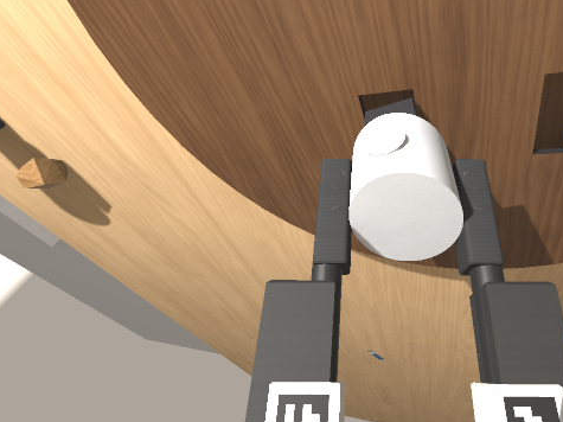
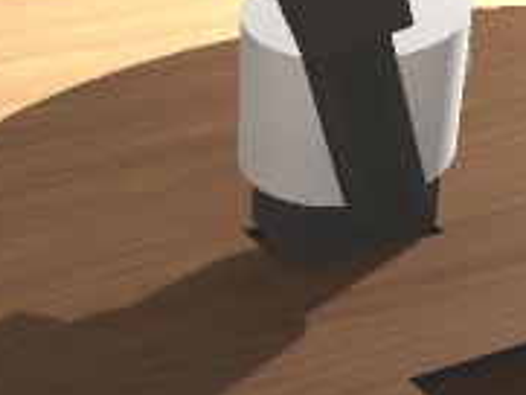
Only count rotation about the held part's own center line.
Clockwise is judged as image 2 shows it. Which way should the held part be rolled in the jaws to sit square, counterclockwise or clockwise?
clockwise

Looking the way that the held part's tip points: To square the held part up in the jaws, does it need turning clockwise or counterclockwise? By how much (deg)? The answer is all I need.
19 degrees clockwise

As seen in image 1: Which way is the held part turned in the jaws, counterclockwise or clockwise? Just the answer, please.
counterclockwise

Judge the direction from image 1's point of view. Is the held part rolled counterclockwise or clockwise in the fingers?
counterclockwise
